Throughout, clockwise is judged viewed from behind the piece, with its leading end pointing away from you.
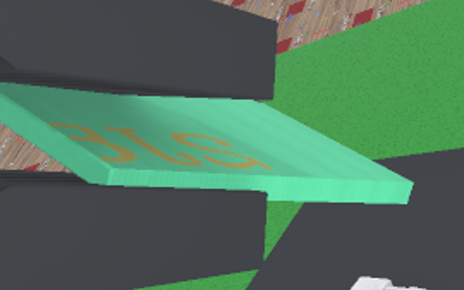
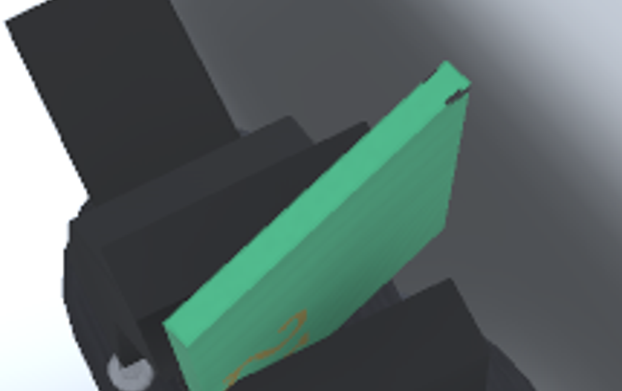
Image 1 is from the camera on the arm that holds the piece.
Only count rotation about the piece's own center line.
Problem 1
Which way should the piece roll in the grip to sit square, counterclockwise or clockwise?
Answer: Counterclockwise
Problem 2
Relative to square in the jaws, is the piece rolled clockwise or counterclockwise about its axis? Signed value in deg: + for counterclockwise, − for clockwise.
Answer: -18
